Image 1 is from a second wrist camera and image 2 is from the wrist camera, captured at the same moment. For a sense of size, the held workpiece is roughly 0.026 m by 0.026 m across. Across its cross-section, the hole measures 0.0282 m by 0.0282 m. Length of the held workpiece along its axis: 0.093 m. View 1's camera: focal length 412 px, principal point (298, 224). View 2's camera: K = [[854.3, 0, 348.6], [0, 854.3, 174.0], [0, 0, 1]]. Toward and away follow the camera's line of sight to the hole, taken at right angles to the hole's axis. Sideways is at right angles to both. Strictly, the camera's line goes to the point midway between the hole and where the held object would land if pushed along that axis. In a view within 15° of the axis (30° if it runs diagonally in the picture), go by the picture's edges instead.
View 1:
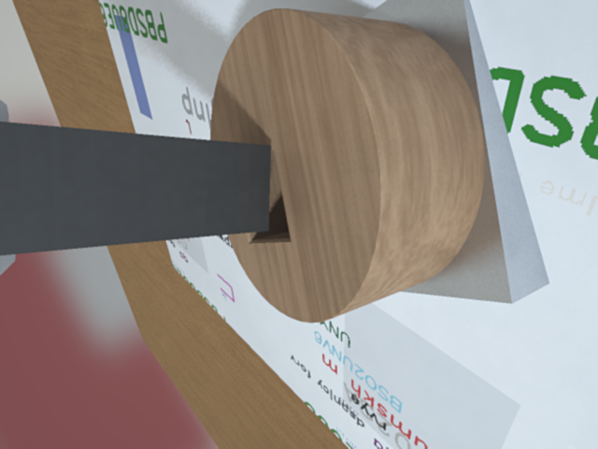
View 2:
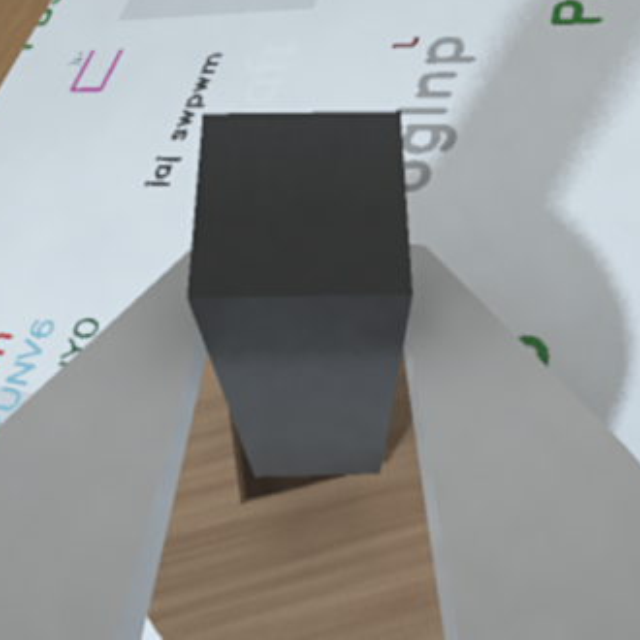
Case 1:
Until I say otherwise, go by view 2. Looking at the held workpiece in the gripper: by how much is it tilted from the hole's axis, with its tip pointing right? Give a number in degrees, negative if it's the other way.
-5
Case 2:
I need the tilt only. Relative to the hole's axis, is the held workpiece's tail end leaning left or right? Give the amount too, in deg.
right, 5°
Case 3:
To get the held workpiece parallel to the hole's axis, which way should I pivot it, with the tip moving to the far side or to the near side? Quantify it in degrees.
near side, 11°
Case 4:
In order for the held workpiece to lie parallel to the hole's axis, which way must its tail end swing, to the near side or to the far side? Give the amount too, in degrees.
far side, 11°
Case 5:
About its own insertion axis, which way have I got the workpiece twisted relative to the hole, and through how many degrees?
Clockwise, through 12 degrees.
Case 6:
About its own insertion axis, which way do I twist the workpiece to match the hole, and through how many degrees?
Counterclockwise, through 12 degrees.
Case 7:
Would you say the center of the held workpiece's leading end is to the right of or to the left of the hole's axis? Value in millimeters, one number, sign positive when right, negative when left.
4.5
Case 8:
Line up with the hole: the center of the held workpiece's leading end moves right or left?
left
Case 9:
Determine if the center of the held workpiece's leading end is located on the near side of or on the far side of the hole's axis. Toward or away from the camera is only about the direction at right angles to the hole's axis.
near side
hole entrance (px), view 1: (259, 199)
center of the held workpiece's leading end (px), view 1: (244, 186)
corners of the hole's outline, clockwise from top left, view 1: (234, 165), (272, 149), (289, 238), (249, 240)
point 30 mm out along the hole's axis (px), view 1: (172, 214)
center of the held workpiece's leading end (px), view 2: (317, 413)
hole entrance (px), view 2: (298, 419)
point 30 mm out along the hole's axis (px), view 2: (270, 356)
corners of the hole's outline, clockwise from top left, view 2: (228, 379), (346, 348), (373, 463), (244, 498)
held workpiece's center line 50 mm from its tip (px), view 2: (310, 327)
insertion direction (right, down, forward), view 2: [0.14, 0.63, 0.77]
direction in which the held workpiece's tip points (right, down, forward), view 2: [-0.01, 0.52, 0.85]
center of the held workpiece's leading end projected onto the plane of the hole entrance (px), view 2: (321, 423)
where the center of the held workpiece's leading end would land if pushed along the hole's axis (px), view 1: (260, 183)
